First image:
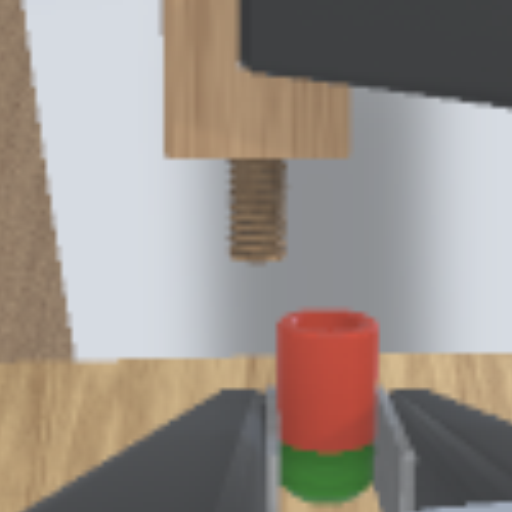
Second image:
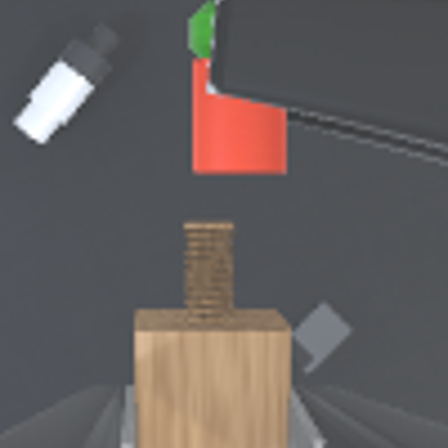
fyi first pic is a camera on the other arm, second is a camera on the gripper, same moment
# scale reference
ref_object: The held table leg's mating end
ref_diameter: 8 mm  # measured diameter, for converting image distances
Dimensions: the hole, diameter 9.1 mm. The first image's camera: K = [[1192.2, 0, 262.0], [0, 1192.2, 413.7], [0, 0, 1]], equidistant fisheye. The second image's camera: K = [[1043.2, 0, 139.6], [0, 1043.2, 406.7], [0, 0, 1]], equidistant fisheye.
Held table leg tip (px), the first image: [257, 256]
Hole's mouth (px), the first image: [328, 321]
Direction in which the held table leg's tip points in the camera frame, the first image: [0.00, 0.94, 0.34]
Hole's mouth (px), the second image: [239, 172]
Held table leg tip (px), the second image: [209, 222]
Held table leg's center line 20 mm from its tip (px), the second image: [209, 352]
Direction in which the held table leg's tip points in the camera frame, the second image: [-0.01, -0.97, -0.23]
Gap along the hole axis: 7.8 mm
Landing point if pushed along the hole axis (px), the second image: [209, 171]
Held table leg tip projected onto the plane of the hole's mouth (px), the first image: [257, 313]
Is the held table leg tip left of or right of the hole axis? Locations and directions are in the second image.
Left
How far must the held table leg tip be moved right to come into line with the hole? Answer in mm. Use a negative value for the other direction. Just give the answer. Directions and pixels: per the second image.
4.5
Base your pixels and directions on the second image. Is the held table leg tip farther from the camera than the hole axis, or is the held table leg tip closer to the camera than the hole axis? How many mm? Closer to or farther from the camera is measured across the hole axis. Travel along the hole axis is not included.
9.0 mm farther
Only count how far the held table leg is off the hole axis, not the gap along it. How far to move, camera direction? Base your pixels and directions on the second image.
9.0 mm toward the camera.
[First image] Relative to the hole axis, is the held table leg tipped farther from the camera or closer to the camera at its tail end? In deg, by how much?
0°
